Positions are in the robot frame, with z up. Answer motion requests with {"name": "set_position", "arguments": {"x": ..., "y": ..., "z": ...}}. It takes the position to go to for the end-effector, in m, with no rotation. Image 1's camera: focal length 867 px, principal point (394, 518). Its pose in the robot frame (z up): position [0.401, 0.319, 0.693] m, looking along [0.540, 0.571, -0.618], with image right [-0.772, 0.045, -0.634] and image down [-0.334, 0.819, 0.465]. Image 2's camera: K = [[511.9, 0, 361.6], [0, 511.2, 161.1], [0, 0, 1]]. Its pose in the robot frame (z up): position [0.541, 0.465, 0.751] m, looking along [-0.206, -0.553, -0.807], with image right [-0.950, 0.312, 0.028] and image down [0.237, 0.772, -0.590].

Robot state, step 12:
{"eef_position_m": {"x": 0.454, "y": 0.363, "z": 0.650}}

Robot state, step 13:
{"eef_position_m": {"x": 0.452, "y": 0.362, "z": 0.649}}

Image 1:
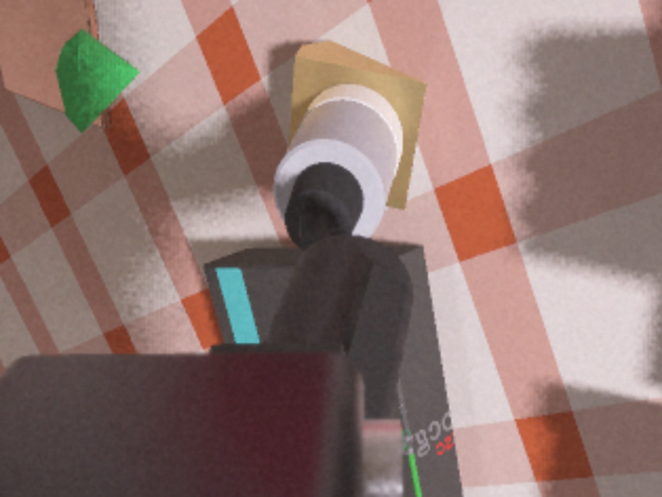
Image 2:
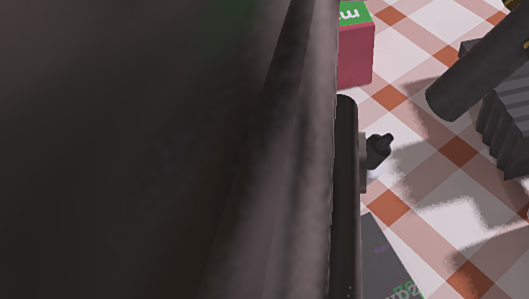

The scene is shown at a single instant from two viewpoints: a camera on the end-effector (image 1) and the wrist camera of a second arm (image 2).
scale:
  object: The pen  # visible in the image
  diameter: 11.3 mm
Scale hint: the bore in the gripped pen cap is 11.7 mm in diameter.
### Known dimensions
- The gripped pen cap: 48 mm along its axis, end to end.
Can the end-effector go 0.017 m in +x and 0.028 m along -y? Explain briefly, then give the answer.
Now at {"x": 0.452, "y": 0.362, "z": 0.649}
Move by {"x": 0.017, "y": -0.028, "z": 0.000}
x: 0.452 + 0.017 = 0.469
y: 0.362 - 0.028 = 0.334
z: 0.649 + 0.000 = 0.649
Final answer: {"name": "set_position", "arguments": {"x": 0.469, "y": 0.334, "z": 0.649}}

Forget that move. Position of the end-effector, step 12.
{"x": 0.454, "y": 0.363, "z": 0.650}

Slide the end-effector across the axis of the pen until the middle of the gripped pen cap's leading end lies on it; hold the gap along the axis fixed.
{"name": "set_position", "arguments": {"x": 0.460, "y": 0.365, "z": 0.654}}
